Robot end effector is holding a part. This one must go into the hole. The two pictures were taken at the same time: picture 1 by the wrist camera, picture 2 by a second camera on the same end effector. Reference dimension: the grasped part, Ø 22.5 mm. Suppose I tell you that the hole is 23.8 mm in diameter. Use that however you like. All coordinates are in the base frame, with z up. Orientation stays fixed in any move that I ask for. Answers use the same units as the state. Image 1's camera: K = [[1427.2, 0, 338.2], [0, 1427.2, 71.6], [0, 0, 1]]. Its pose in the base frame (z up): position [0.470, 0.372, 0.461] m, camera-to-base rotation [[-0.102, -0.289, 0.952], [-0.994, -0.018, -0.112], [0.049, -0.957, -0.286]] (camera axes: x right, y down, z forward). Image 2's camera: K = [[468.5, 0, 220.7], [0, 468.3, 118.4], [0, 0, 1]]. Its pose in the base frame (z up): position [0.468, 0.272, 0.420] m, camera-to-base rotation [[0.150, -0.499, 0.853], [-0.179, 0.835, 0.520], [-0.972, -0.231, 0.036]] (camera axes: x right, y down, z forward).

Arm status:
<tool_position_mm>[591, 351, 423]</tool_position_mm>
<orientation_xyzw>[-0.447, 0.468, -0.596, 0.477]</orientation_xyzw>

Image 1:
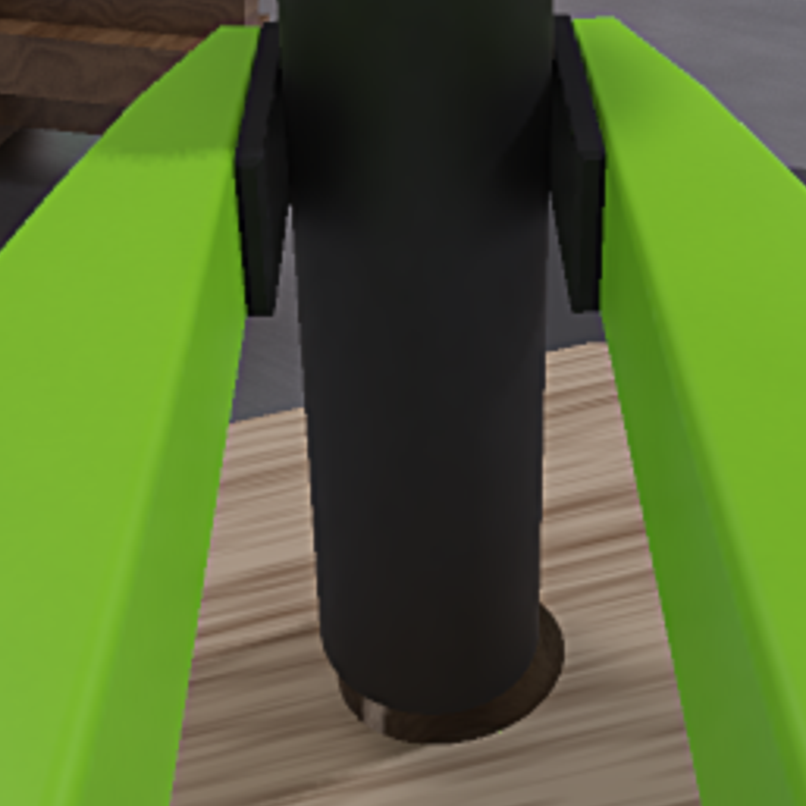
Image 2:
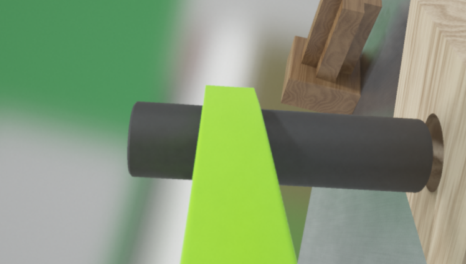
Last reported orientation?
[-0.447, 0.468, -0.596, 0.477]

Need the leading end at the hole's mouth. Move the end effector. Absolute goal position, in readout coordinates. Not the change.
[591, 349, 419]
